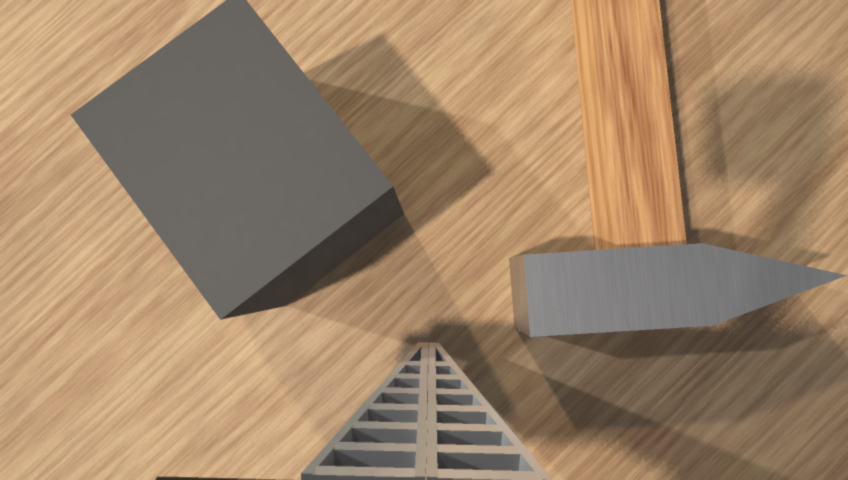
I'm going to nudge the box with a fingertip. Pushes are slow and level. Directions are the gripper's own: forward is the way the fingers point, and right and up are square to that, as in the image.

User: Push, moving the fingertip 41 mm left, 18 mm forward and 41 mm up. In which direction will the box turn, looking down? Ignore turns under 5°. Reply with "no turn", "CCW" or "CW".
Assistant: no turn
